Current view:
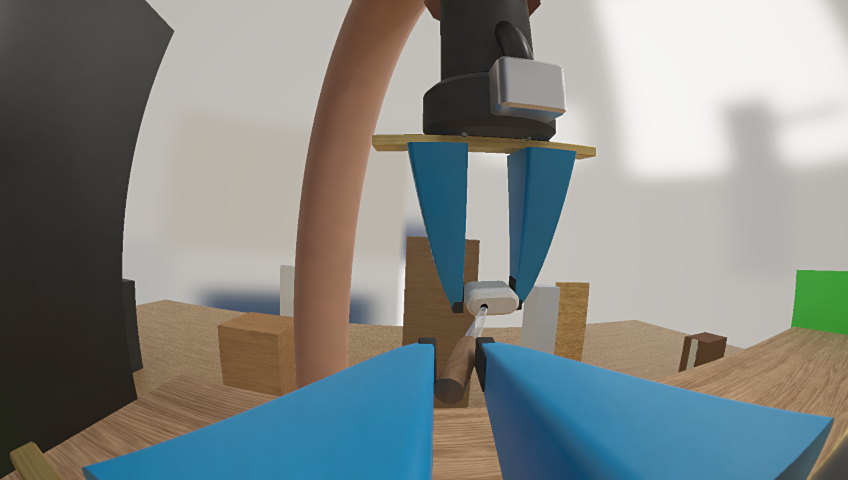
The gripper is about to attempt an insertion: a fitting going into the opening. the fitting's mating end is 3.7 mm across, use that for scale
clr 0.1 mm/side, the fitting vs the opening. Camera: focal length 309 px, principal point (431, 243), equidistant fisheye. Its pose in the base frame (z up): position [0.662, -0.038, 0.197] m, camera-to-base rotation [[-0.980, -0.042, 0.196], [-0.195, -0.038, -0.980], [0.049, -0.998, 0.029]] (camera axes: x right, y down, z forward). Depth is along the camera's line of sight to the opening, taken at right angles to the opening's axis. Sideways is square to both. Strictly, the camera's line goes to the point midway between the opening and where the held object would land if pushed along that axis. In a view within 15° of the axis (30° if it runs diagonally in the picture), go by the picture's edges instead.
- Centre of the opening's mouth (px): (484, 307)
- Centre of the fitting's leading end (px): (483, 310)
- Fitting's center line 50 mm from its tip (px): (467, 348)
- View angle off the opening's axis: 27°
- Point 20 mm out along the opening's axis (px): (493, 323)
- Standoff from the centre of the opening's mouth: 2 mm
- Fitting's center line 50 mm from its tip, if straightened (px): (512, 362)
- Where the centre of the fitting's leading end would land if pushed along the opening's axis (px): (482, 308)
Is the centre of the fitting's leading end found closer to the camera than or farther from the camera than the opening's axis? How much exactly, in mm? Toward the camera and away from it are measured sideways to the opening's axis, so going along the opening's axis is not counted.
0 mm
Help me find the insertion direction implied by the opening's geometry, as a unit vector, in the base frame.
[0.26, -0.94, 0.23]
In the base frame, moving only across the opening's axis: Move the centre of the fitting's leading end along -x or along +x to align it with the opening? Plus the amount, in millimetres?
-x, 1 mm
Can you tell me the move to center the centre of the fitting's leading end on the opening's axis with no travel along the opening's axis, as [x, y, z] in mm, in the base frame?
[-0.6, 0.0, 0.8]
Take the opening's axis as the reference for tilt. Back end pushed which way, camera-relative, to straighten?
Away from the camera.
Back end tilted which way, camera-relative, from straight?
Toward the camera.
